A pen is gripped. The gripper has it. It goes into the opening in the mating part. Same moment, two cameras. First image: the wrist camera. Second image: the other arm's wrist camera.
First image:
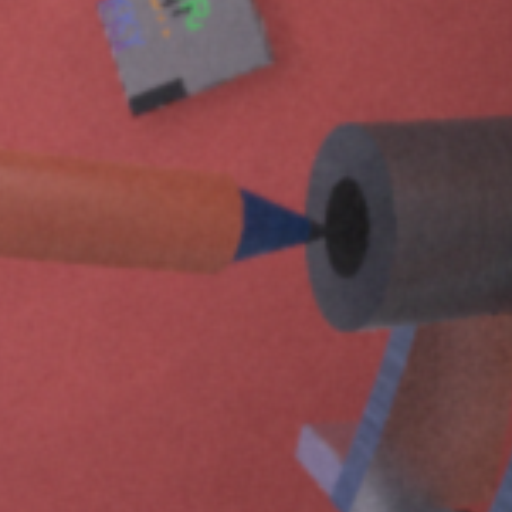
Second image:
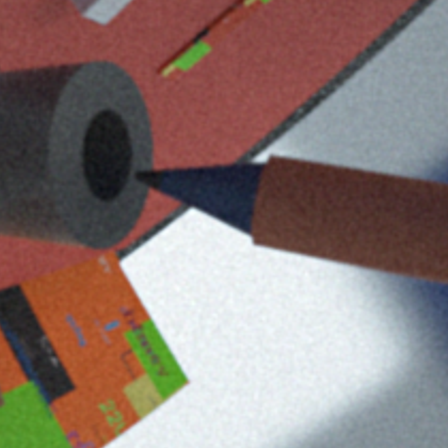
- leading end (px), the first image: (327, 232)
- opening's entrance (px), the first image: (345, 227)
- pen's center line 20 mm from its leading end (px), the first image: (145, 217)
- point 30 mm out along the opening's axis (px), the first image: (50, 240)
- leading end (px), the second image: (136, 175)
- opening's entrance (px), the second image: (108, 155)
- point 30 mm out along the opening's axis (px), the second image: (421, 156)
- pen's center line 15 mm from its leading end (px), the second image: (286, 204)
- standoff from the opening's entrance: 3.2 mm
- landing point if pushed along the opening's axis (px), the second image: (109, 174)
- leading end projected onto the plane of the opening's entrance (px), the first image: (355, 230)
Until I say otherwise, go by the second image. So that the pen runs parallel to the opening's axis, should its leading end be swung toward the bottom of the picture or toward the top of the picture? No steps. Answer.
down
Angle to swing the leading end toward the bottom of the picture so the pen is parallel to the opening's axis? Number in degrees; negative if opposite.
9
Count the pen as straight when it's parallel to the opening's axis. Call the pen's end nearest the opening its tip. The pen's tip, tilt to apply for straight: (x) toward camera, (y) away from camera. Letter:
y
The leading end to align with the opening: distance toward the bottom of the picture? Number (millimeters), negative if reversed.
-2.0
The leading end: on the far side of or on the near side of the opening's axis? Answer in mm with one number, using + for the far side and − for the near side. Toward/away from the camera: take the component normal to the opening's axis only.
0.2
